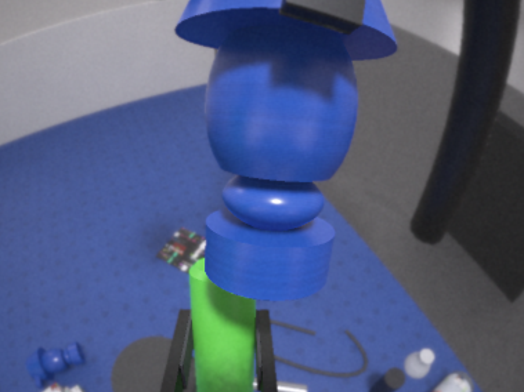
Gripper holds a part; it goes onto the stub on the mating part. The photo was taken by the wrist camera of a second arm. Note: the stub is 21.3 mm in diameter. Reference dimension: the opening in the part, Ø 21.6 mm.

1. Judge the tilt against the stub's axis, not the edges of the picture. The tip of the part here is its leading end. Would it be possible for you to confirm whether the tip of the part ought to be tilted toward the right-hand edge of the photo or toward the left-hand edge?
It ought to be tilted toward the right-hand edge.
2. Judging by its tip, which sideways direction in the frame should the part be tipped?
Right
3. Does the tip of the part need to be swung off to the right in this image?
Yes.
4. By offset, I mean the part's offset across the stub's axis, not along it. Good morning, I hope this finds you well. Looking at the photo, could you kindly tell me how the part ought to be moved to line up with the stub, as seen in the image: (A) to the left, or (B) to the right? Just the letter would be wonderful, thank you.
A
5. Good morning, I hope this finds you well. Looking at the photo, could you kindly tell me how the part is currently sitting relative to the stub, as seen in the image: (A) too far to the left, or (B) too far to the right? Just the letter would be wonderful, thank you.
B
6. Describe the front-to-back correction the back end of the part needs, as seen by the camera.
Leaning away from the camera
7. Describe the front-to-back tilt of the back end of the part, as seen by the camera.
Leaning toward the camera
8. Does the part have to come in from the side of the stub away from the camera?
No
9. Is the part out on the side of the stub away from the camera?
No
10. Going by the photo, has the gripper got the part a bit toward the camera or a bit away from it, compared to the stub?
A bit toward the camera, 23.4 mm.
